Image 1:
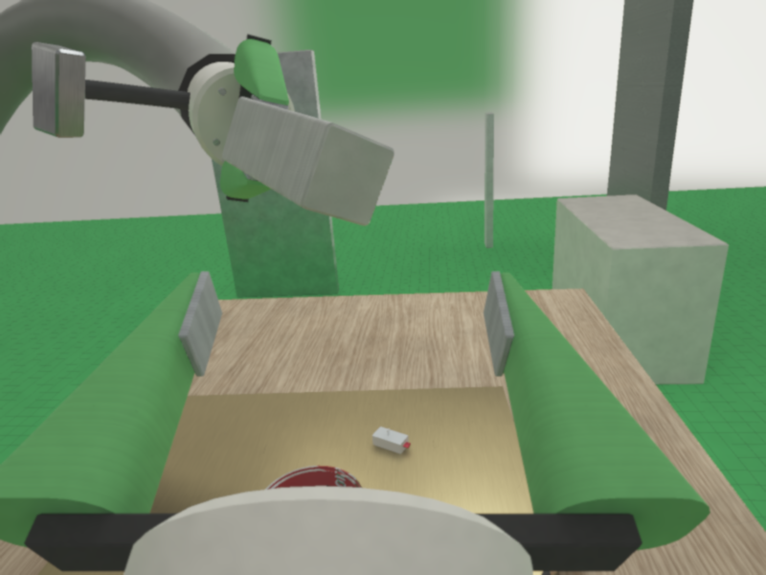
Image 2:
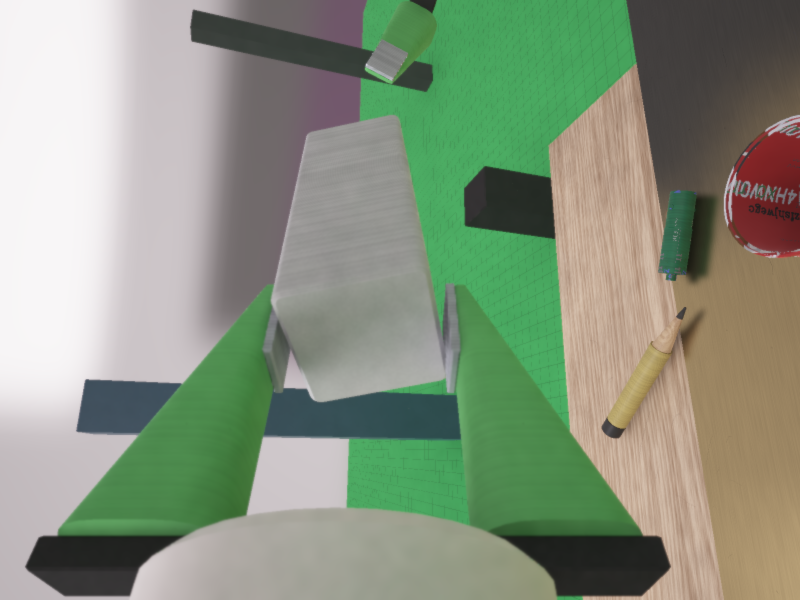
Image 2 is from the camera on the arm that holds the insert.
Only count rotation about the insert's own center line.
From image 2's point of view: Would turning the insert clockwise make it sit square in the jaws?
Yes
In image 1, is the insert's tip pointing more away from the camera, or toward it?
Toward
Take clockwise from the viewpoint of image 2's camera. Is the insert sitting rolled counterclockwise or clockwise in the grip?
Counterclockwise
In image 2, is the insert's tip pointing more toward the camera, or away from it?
Away
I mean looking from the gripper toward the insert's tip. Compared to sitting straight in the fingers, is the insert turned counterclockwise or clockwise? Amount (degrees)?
Counterclockwise, 11°
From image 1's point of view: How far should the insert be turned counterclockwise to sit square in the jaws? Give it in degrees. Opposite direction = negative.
+11
